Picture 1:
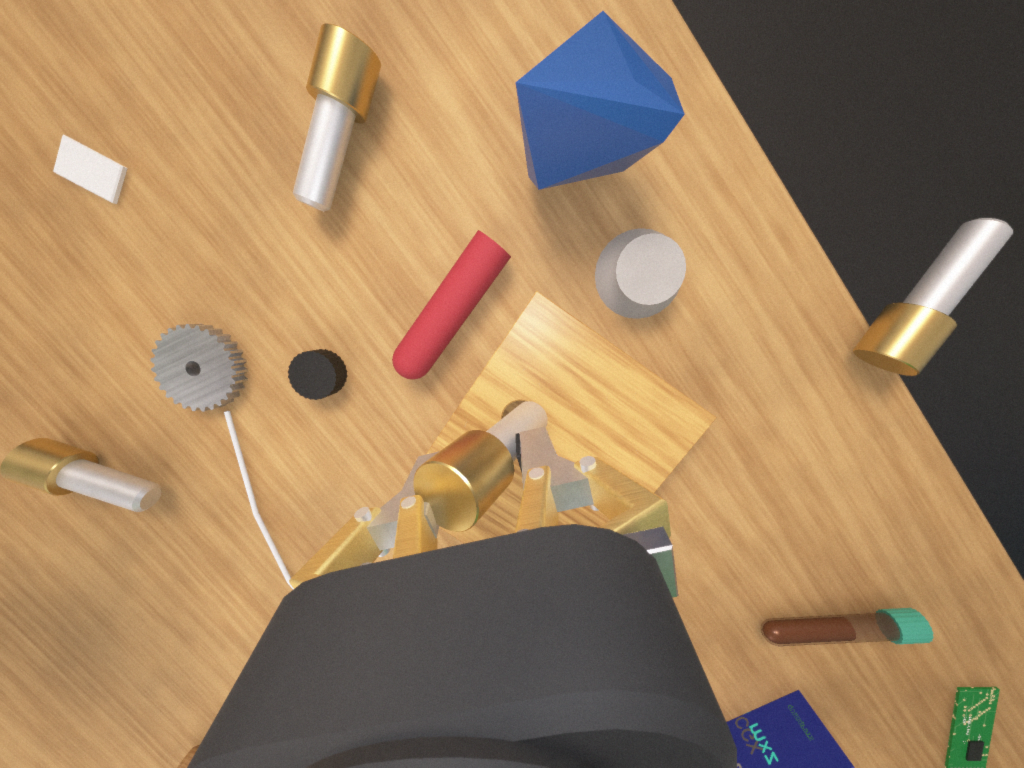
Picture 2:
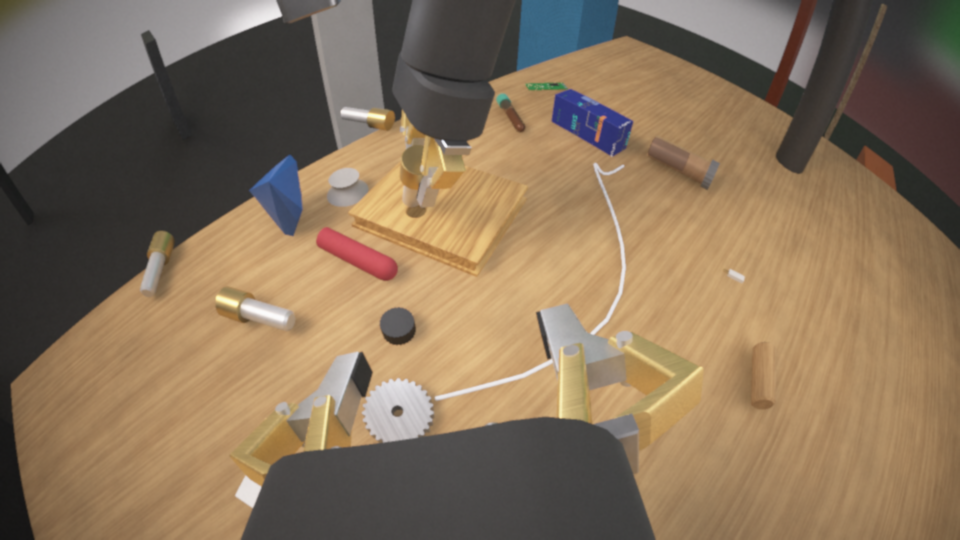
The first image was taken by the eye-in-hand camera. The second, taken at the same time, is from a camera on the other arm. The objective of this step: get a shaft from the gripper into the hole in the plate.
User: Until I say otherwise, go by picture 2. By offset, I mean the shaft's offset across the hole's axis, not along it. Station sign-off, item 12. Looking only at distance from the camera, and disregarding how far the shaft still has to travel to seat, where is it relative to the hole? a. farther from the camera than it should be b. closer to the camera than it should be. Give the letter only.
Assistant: a
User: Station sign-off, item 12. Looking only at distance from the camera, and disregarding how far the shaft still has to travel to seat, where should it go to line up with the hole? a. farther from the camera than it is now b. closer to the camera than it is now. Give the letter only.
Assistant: b
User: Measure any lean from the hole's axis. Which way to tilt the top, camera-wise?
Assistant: Away from the camera.
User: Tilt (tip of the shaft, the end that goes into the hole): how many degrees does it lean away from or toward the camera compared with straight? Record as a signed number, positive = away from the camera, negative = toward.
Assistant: 25°
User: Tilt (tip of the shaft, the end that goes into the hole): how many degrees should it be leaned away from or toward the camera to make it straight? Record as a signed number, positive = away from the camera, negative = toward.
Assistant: -25°
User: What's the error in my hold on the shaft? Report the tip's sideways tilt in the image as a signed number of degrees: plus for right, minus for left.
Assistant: -7°
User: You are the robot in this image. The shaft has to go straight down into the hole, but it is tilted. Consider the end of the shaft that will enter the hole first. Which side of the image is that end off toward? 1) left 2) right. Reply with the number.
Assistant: 1
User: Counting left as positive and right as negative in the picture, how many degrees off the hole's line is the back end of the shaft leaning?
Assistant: -7°
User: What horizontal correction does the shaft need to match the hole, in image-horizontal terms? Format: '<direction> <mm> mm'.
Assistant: right 2.8 mm
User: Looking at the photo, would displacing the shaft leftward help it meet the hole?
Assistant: No
